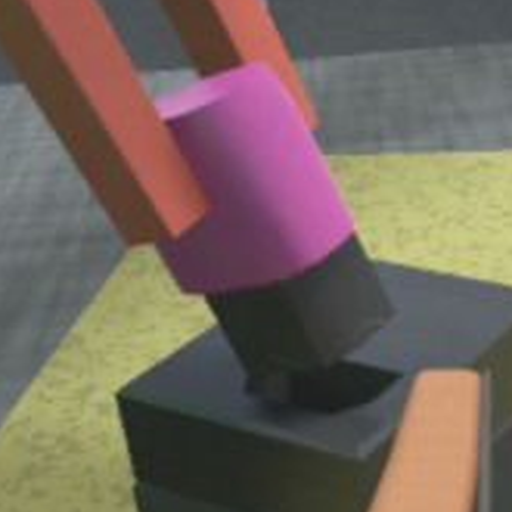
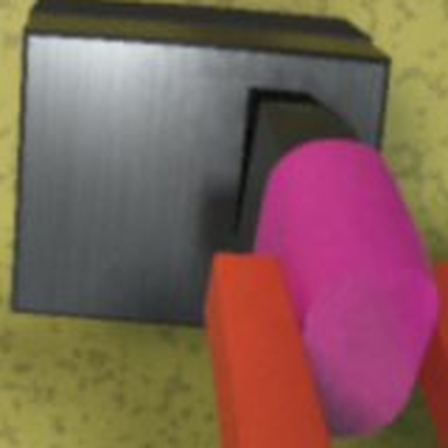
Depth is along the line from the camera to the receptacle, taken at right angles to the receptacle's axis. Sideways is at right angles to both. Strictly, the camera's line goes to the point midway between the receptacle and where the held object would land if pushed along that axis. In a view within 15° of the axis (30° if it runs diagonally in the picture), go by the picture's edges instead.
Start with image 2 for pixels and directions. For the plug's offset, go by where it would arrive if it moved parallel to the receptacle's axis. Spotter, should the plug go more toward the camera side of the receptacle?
No
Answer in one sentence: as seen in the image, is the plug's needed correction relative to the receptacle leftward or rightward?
Its needed correction is leftward.
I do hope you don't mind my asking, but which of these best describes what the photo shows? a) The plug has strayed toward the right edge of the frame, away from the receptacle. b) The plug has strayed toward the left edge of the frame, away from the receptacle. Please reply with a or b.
a
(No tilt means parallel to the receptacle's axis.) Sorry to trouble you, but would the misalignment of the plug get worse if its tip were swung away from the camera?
No
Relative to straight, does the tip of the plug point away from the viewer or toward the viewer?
toward
